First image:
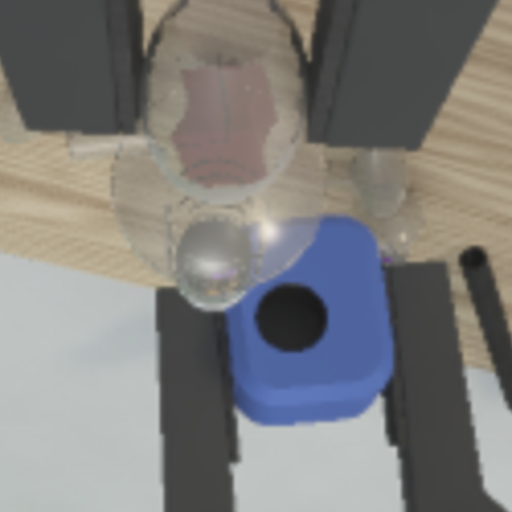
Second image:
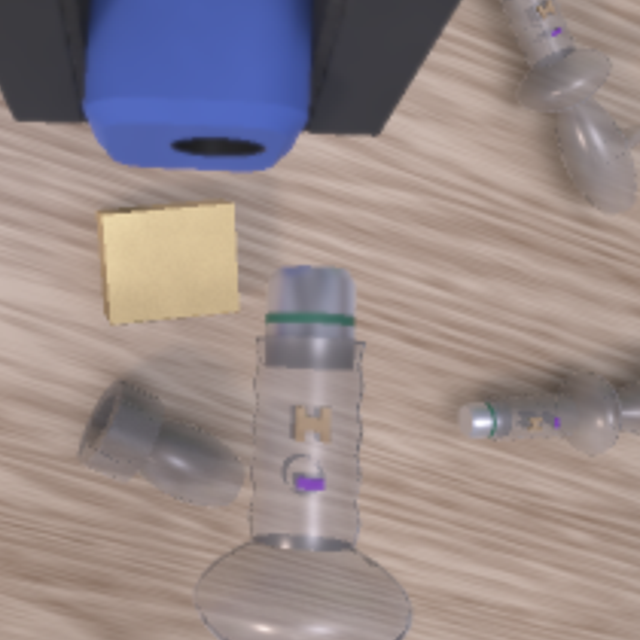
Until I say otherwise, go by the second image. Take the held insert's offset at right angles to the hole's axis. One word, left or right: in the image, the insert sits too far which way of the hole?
right

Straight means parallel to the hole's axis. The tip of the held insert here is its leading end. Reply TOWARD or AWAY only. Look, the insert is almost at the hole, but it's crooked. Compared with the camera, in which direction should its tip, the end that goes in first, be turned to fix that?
TOWARD

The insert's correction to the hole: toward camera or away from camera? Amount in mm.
Toward camera, 3.7 mm.

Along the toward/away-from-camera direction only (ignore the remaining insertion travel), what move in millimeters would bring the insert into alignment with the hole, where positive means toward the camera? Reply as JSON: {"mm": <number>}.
{"mm": 3.7}
